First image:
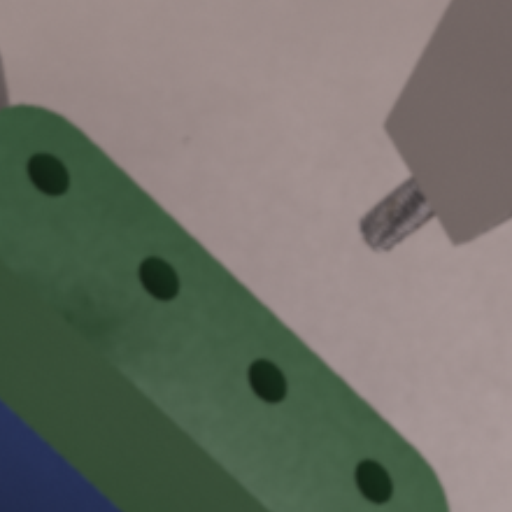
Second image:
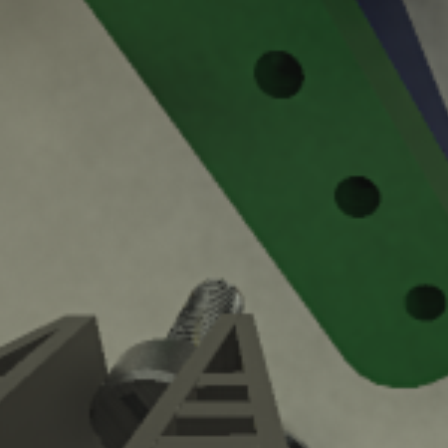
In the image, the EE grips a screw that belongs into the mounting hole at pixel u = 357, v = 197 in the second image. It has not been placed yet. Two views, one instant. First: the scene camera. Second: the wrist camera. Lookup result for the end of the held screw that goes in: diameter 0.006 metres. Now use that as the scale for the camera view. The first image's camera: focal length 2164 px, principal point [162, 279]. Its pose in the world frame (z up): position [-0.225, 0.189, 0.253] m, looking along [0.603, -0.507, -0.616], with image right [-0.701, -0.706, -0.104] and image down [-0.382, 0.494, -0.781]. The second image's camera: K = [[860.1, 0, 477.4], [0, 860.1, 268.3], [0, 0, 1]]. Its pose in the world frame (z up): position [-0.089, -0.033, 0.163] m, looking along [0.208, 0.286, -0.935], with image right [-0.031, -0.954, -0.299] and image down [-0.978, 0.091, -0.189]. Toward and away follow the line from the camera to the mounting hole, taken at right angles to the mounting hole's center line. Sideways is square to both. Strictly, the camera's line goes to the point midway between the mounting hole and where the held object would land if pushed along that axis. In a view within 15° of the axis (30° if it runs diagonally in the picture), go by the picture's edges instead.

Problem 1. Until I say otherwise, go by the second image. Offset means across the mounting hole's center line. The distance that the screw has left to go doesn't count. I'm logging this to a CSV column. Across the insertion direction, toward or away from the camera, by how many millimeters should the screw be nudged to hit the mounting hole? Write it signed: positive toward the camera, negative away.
-1
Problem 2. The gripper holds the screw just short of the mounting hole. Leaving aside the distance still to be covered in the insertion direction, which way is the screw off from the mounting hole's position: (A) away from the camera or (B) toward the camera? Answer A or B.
B
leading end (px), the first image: [374, 233]
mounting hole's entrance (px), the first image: [267, 381]
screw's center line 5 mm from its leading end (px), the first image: [398, 215]
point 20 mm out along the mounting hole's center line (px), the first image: [349, 324]
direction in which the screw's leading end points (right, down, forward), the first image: [-0.53, 0.46, 0.72]
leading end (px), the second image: [218, 300]
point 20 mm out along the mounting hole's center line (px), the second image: [343, 256]
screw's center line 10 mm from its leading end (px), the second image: [194, 348]
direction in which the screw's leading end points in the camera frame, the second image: [-0.02, -0.45, 0.89]
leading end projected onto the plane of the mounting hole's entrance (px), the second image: [282, 162]
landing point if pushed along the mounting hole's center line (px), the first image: [196, 362]
